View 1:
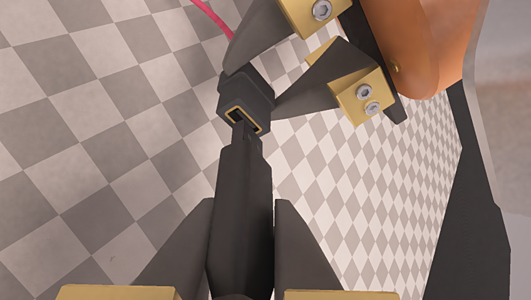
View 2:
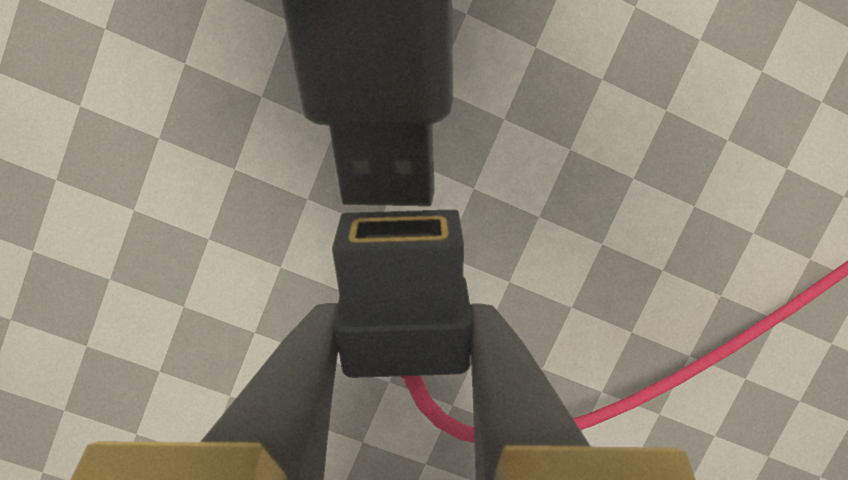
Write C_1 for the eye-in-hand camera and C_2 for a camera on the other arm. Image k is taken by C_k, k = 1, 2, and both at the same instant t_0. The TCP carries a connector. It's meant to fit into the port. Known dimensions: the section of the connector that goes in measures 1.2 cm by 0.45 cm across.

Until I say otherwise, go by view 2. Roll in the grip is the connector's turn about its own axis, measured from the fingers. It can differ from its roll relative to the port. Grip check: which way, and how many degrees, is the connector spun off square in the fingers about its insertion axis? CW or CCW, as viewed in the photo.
CCW 29°
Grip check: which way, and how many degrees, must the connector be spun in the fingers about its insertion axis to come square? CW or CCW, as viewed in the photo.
CW 29°
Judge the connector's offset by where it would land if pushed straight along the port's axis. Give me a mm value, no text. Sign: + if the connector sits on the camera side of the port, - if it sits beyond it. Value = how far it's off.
1.6
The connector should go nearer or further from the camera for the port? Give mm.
Further, 1.6 mm.
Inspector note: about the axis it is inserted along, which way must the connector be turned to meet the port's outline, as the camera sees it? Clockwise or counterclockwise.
counterclockwise
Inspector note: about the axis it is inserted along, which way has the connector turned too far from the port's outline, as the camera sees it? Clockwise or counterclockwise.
clockwise
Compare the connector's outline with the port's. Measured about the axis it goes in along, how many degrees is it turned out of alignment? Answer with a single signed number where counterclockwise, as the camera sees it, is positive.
-8 degrees
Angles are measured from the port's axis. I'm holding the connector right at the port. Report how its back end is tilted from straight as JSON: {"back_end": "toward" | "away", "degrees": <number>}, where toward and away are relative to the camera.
{"back_end": "toward", "degrees": 2}
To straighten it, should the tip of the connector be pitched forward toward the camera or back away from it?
The tip should be pitched forward toward the camera.
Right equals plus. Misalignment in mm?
-1.1 mm
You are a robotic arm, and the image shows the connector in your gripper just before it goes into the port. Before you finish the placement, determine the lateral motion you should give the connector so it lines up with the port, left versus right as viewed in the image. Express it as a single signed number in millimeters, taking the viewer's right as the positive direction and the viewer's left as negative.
+1.1 mm
